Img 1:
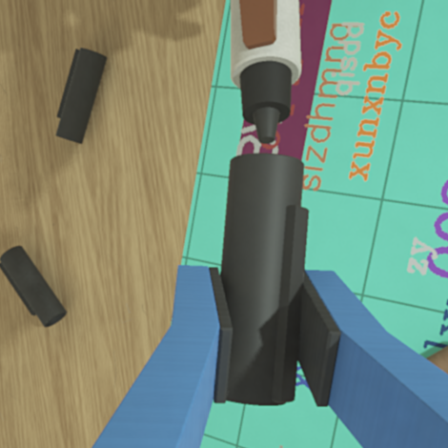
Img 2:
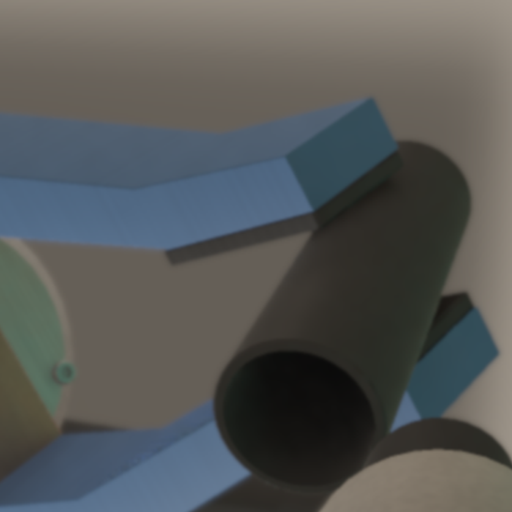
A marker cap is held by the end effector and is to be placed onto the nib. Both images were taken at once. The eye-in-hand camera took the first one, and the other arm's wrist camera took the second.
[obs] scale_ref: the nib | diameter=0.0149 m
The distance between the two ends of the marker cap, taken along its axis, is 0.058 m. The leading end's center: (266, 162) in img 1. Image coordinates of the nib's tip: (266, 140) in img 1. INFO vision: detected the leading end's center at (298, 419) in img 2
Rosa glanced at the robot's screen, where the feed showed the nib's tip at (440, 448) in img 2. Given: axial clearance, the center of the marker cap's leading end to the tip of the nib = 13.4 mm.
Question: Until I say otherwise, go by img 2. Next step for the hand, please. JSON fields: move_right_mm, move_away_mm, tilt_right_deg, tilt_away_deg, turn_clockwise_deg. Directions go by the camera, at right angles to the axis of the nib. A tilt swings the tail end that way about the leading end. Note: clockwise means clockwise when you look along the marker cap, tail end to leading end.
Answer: {"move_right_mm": 13.7, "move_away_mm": -5.5, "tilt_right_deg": -8, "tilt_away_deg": 9, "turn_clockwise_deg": 0}
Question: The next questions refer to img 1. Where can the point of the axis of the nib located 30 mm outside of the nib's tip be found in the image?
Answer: (268, 243)
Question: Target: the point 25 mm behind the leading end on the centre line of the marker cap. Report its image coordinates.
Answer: (258, 263)
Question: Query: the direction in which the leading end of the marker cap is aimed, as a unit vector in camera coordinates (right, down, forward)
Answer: [0.09, -0.99, 0.06]
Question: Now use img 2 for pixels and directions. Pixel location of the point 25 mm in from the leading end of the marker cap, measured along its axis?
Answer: (355, 305)
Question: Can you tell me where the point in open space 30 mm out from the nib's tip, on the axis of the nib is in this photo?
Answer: (442, 329)
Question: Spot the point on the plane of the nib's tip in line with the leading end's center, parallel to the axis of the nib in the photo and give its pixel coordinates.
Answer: (281, 482)
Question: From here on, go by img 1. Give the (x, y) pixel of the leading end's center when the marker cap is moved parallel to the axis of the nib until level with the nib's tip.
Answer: (265, 113)
